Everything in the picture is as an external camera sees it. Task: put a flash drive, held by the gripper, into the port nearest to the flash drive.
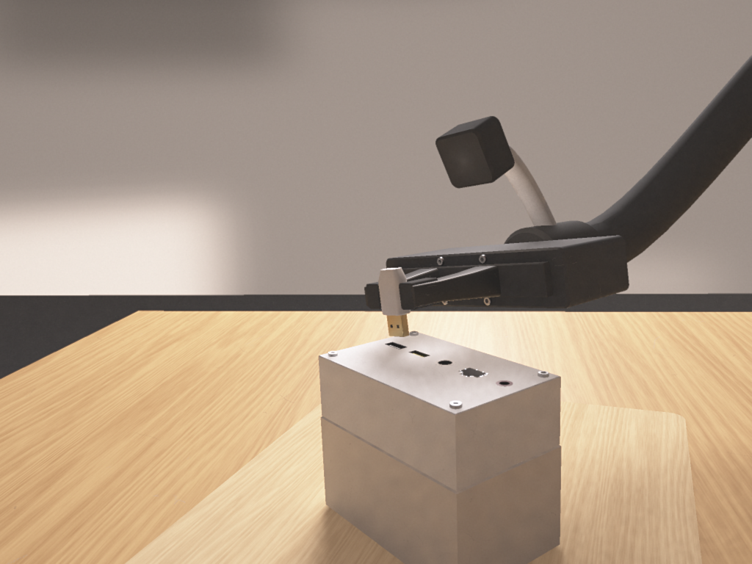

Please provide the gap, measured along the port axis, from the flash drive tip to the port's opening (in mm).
4.4
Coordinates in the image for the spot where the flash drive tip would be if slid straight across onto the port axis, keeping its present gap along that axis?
(395, 337)
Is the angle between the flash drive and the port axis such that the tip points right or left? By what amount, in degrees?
5° right
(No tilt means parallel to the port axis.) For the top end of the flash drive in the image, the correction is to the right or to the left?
right
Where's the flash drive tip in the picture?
(399, 335)
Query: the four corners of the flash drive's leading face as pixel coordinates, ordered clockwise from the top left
(388, 336), (394, 334), (409, 335), (403, 337)
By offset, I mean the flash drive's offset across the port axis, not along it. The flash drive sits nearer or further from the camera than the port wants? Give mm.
Further, 3.1 mm.
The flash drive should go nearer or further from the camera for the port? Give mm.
Nearer, 3.1 mm.
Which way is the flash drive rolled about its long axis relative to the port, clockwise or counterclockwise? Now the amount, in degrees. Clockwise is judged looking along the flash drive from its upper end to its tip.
4° counterclockwise
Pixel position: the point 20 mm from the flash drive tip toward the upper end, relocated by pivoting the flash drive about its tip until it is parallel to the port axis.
(397, 299)
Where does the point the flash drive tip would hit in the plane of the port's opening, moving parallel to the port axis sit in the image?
(399, 343)
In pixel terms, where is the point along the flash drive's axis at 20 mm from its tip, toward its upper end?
(394, 299)
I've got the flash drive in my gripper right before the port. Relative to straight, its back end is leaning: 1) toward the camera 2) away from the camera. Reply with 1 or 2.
2
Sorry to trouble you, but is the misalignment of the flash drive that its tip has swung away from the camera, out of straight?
No
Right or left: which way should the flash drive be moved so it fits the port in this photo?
left
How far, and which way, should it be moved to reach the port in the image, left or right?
1.9 mm left
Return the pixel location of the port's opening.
(395, 345)
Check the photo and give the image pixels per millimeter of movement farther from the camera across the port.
0.6
